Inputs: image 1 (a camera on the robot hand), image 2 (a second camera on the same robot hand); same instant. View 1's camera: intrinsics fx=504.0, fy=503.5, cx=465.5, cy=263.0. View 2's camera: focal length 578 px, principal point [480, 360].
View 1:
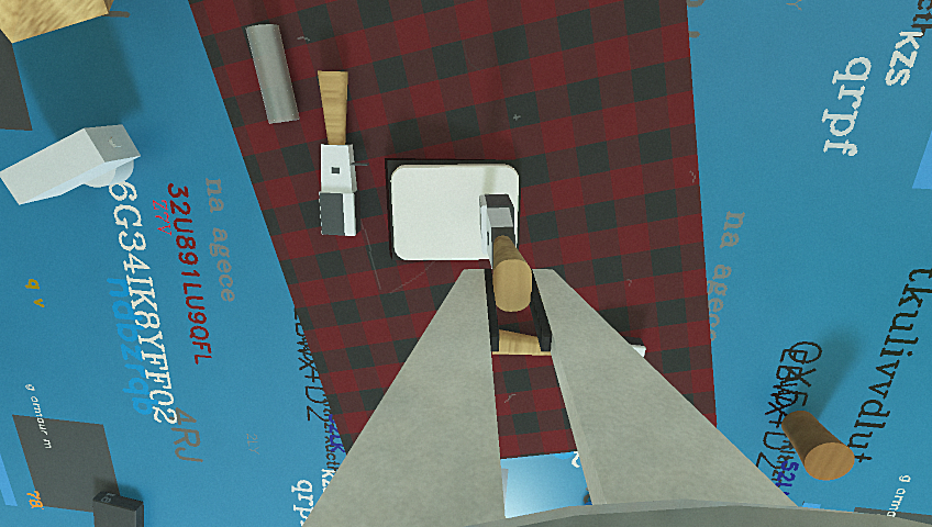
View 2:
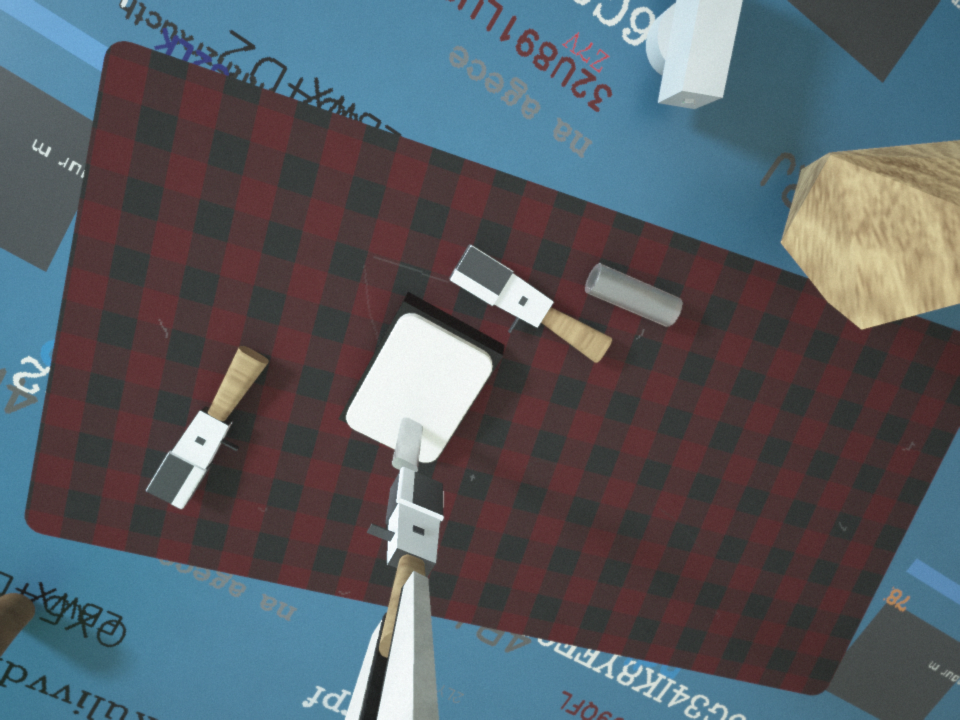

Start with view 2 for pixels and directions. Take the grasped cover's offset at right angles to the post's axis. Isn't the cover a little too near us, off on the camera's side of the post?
No
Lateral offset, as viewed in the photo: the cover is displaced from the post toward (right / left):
Right
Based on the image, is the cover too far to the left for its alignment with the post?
No
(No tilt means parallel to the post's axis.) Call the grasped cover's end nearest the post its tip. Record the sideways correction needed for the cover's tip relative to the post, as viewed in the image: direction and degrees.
Right, 1.8°
